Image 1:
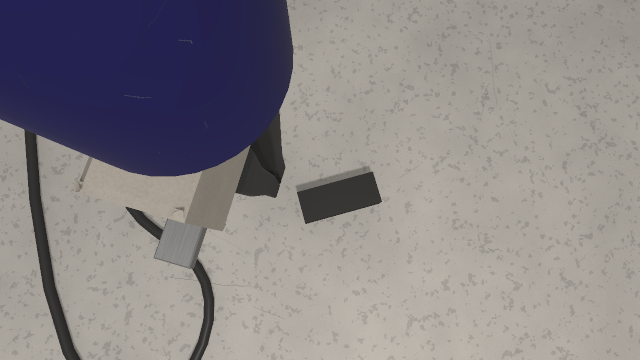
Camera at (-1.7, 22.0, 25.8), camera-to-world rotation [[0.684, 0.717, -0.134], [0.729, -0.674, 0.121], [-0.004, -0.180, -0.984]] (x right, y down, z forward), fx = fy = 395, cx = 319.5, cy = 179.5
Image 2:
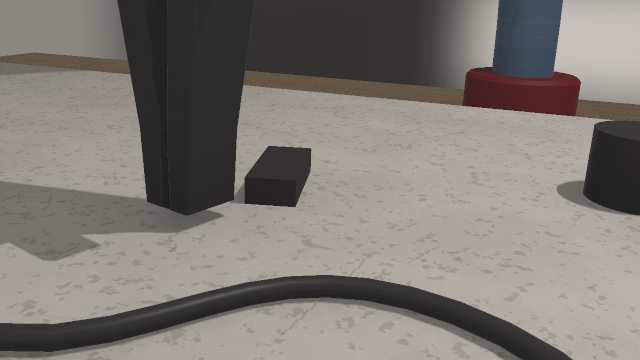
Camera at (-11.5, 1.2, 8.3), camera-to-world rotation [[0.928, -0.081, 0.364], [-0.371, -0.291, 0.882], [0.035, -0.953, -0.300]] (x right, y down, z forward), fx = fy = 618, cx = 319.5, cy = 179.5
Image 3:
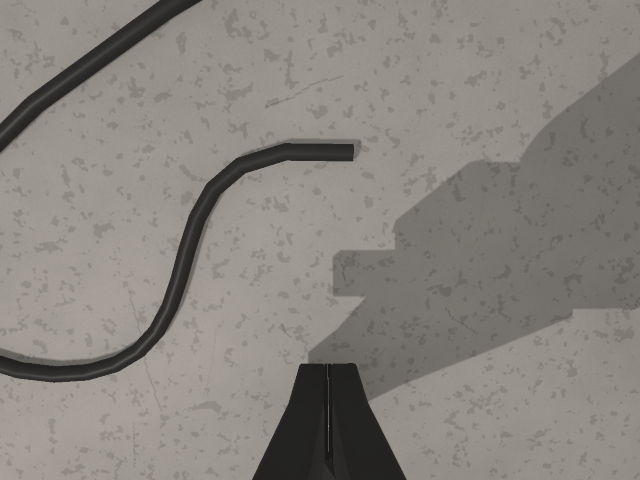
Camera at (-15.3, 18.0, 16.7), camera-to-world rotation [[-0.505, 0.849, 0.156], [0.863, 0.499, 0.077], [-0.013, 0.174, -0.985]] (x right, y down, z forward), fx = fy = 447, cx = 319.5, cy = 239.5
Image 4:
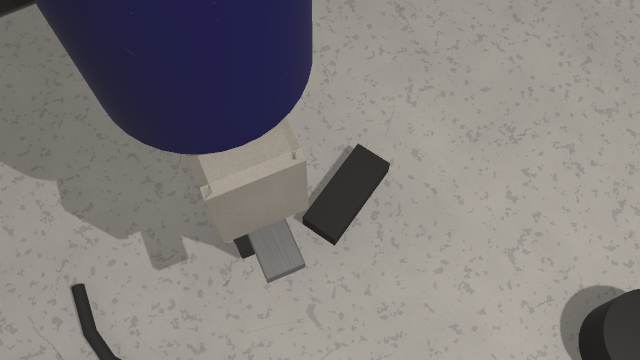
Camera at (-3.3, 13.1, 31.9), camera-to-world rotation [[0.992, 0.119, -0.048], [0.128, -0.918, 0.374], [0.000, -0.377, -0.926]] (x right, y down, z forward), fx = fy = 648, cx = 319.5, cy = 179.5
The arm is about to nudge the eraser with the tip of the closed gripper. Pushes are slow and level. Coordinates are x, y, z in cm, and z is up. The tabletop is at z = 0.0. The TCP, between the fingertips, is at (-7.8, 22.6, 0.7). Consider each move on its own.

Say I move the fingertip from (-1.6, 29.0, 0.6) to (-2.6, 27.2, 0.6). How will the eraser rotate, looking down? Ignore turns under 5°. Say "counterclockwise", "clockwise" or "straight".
straight

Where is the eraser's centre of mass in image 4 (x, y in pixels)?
(346, 193)

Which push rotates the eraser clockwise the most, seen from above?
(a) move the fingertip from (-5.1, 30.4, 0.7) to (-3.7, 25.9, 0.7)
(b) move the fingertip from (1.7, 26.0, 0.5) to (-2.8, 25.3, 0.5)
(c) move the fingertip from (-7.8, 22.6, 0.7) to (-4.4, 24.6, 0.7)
(a)

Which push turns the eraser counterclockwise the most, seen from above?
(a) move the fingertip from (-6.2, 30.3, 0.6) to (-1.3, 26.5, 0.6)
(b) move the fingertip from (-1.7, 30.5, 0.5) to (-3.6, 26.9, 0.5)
(b)
